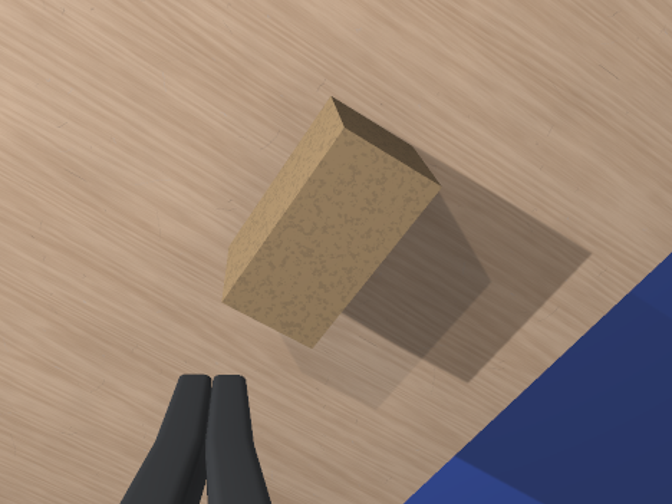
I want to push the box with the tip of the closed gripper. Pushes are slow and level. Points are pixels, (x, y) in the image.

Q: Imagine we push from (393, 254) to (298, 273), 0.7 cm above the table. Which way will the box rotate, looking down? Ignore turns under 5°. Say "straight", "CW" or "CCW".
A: CW
